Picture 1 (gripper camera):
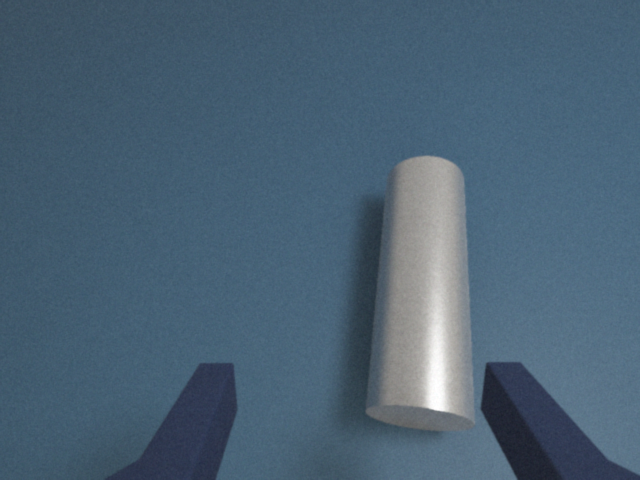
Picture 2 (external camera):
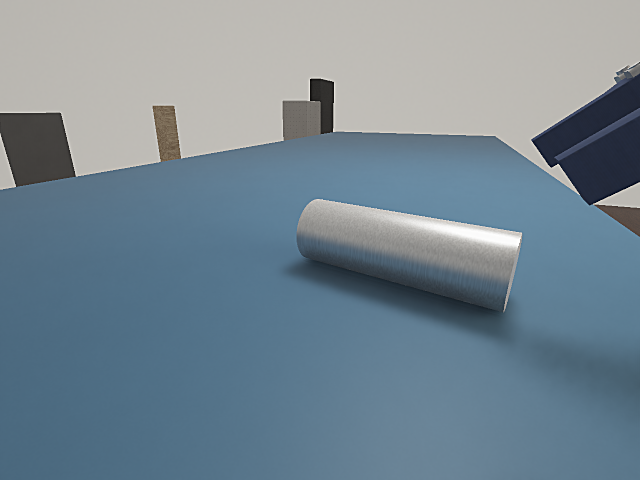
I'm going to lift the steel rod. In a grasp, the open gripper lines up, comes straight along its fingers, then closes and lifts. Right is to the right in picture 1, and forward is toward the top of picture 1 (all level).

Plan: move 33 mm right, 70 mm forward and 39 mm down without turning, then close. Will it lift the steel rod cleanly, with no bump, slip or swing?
No.

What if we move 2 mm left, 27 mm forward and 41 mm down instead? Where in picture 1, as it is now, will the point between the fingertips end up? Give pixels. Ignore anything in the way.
(344, 339)

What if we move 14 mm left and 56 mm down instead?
(311, 425)

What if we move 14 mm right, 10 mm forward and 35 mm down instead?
(394, 380)

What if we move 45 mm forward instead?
(351, 236)
